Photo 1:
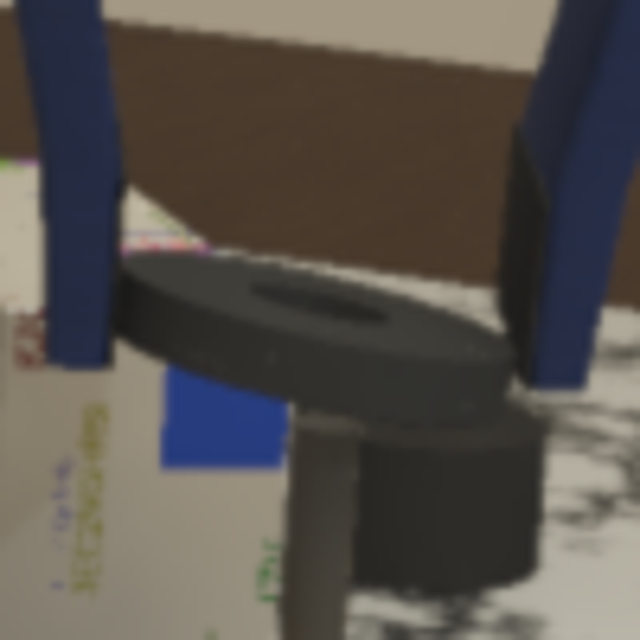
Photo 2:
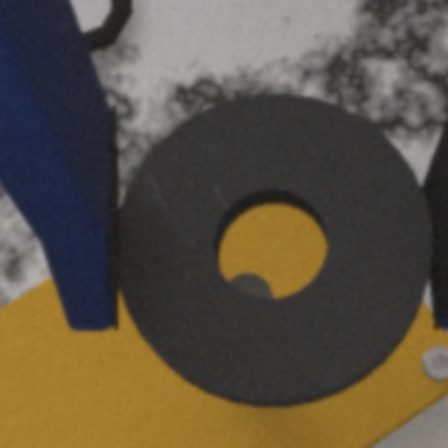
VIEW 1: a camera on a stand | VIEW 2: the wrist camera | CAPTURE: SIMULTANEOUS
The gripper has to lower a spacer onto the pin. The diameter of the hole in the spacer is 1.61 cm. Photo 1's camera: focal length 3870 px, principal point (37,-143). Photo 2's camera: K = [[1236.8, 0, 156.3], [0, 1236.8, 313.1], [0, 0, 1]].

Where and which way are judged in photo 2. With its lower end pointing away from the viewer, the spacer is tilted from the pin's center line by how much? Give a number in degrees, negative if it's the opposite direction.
4

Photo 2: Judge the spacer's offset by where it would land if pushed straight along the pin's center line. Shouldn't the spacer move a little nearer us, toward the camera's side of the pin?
Yes

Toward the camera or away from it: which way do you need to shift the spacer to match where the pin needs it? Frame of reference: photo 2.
Toward

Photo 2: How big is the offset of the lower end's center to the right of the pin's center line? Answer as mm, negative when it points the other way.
1.9

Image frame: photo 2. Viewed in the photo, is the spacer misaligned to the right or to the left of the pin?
Right

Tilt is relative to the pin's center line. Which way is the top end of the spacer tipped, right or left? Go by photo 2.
It's tipped left.
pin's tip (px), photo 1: (326,422)
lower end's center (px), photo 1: (304,368)
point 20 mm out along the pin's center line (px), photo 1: (337,248)
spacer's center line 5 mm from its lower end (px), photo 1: (314,324)
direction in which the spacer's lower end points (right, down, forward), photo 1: [-0.21, 0.98, 0.06]
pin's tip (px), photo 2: (247,297)
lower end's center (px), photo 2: (273,256)
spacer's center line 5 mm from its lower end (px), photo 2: (271,247)
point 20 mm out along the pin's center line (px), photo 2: (258,260)
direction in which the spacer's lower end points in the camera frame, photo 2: [0.15, 0.20, 0.97]
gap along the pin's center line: 7.2 mm
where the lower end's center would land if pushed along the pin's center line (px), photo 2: (269,269)
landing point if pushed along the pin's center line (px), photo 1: (300,431)
